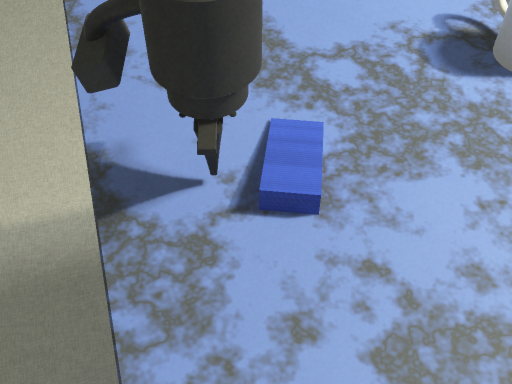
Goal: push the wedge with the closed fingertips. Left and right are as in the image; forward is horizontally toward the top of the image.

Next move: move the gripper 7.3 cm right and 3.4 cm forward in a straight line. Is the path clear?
No.
